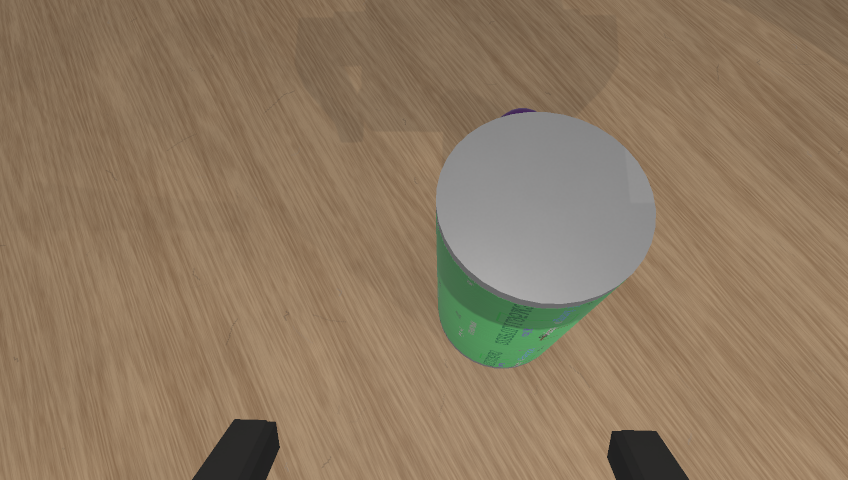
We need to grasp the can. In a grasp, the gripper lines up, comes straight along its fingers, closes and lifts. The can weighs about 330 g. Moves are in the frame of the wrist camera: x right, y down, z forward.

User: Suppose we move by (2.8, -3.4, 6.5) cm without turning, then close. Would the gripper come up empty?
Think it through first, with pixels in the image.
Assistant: Open fingertips: (396, 286) and (614, 289)
Their height above the table: 6.6 cm
Way in: clear.
The fingers overlap it by 3.6 cm from their tips.
Width at the pads: 6.2 cm
Once gripped, the pads press on it about 15° from head-on.
Weight: about 330 g
Center of mass: (514, 268)
The pads can hold that.
Answer: No

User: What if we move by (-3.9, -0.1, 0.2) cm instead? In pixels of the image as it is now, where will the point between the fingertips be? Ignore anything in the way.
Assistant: (298, 430)

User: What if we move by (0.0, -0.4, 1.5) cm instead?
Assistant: (439, 402)
